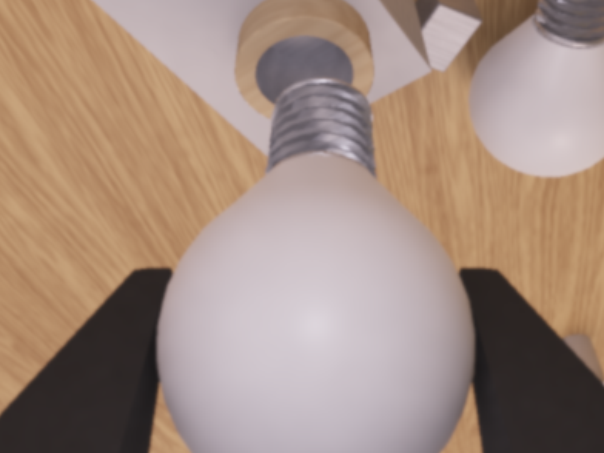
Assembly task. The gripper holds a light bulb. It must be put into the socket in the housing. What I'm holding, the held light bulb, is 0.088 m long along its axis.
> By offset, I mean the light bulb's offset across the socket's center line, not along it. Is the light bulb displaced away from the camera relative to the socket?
No
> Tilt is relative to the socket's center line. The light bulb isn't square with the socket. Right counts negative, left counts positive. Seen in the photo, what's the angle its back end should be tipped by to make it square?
-3°
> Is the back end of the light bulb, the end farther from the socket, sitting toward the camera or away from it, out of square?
Away from it
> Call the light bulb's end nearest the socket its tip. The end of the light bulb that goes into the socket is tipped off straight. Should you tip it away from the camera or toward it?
away
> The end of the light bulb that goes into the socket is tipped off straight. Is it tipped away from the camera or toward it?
toward
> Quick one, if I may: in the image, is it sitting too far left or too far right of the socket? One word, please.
right
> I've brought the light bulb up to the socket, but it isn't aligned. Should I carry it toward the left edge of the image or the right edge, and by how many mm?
The left edge, 4.5 mm
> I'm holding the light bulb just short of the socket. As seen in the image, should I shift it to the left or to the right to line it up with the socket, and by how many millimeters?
To the left, 4.5 mm
